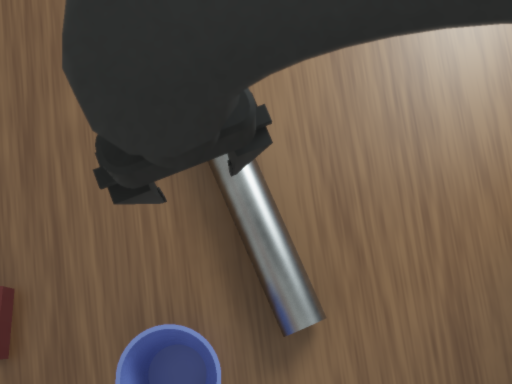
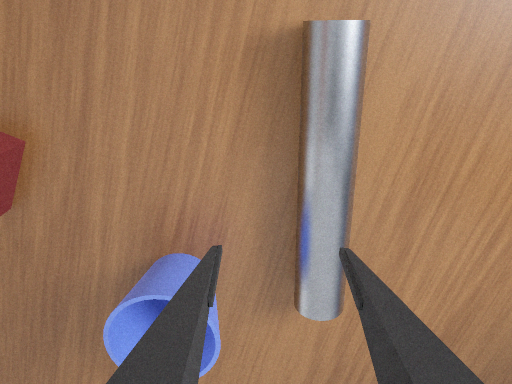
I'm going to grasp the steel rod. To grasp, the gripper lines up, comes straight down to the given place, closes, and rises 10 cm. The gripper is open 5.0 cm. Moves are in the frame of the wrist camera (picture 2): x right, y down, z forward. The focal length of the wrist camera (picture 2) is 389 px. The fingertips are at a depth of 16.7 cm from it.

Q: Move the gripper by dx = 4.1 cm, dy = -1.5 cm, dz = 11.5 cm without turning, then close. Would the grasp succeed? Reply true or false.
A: false
